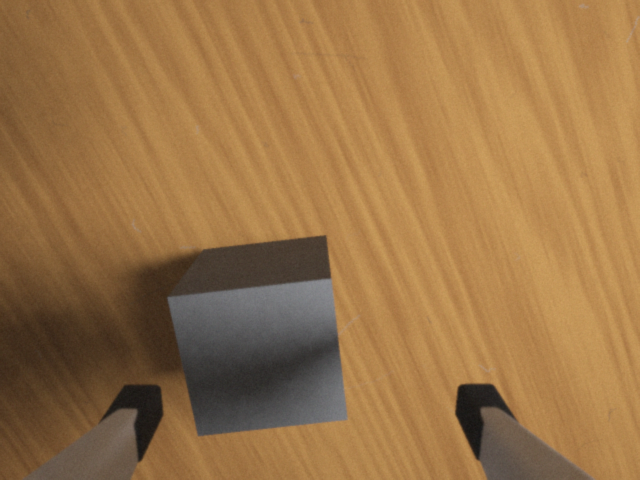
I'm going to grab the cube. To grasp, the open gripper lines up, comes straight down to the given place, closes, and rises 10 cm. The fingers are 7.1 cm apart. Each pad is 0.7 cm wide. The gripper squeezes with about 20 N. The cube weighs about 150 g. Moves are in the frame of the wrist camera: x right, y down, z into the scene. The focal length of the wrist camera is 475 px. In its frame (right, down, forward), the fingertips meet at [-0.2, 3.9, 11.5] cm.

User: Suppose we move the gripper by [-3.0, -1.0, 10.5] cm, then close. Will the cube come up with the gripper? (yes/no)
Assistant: no
